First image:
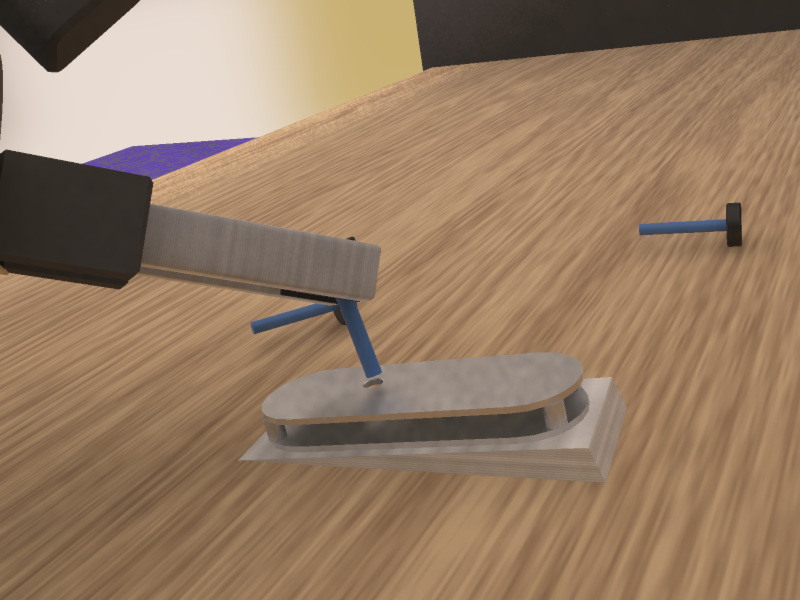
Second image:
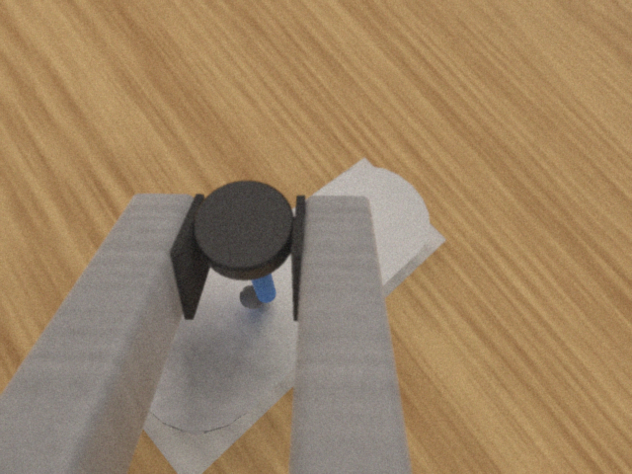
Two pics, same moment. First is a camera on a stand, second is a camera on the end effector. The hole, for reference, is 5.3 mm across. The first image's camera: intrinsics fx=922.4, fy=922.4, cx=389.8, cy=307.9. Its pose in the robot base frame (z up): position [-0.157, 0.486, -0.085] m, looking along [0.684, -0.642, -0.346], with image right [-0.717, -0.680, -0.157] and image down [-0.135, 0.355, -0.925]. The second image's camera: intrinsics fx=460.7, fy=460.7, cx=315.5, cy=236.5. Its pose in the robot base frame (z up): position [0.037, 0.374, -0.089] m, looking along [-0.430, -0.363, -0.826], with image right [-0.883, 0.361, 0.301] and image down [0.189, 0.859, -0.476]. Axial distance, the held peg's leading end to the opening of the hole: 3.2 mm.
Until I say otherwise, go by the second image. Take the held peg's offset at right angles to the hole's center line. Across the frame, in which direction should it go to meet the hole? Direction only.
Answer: left
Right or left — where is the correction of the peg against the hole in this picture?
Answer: Left
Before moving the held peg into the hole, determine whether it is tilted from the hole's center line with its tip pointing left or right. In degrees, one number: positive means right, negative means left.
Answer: 13
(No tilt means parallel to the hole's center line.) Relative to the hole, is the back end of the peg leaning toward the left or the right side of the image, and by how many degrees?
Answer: Toward the left side, 13 degrees
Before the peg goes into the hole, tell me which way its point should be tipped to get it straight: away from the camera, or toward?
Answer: Toward
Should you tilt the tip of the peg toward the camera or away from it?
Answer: toward
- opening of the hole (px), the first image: (373, 383)
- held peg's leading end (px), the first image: (374, 374)
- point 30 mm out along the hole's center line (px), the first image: (343, 275)
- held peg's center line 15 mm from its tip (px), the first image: (353, 320)
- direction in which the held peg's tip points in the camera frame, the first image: [0.35, 0.93, 0.09]
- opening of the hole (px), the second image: (252, 297)
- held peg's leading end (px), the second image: (266, 293)
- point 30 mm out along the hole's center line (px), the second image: (272, 241)
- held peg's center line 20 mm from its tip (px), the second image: (255, 259)
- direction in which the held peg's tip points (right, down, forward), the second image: [0.00, 0.42, 0.91]
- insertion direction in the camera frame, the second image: [-0.24, 0.43, 0.87]
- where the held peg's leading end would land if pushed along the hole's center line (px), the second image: (264, 298)
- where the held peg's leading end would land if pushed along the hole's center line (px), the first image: (377, 385)
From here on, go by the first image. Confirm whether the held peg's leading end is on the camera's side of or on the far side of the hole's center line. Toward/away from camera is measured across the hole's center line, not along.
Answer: camera's side
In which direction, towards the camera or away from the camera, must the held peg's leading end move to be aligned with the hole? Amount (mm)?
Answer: 2.7 mm away
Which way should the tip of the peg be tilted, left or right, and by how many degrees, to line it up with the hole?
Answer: Left, 5 degrees
